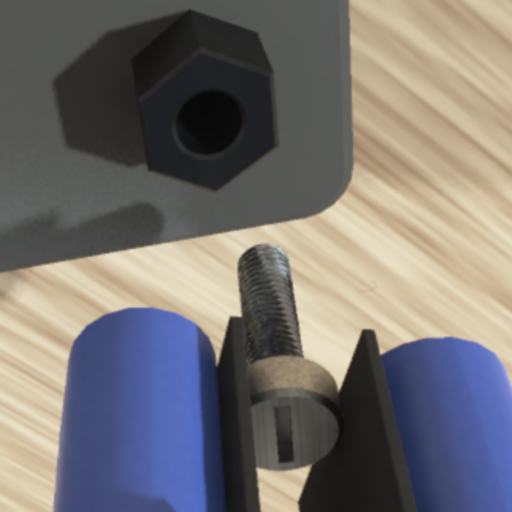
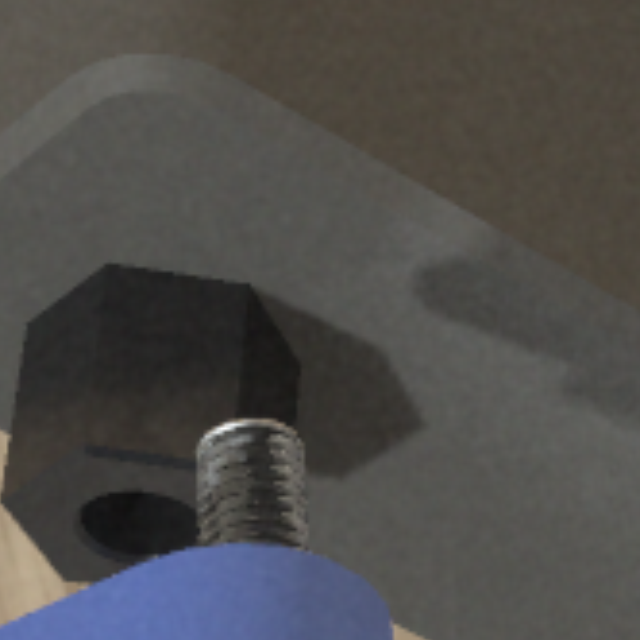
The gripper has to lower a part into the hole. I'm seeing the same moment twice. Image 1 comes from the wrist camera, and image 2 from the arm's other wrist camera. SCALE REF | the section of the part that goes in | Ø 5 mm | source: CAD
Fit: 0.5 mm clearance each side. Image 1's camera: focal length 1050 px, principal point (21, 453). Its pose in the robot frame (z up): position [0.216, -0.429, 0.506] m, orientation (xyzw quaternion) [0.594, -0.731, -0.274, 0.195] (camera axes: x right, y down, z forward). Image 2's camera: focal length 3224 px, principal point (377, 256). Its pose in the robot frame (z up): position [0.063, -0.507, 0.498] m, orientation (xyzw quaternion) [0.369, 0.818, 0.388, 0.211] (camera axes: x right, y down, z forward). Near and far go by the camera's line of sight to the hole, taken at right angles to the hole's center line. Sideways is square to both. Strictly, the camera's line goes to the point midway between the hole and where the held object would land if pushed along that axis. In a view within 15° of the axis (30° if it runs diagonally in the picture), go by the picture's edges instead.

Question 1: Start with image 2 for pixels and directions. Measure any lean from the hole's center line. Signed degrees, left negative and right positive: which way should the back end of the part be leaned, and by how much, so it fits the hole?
-7°
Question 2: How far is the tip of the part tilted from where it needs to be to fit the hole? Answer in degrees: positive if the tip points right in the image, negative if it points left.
-7°
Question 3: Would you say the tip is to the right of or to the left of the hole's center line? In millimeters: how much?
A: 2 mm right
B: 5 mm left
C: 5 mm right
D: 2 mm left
C
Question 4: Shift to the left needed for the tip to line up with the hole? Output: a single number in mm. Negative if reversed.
5
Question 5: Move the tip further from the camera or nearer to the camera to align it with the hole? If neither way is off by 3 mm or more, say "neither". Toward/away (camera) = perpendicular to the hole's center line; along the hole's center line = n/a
Further
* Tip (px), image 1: (262, 263)
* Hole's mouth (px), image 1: (209, 125)
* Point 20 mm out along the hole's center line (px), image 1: (234, 226)
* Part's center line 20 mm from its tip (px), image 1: (280, 404)
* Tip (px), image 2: (250, 448)
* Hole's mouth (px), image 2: (141, 529)
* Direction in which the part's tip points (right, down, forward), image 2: [-0.06, -0.77, 0.64]
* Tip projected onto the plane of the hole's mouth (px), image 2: (256, 387)
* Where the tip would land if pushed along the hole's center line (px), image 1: (258, 247)
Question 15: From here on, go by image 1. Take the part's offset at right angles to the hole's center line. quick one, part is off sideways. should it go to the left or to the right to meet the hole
to the left
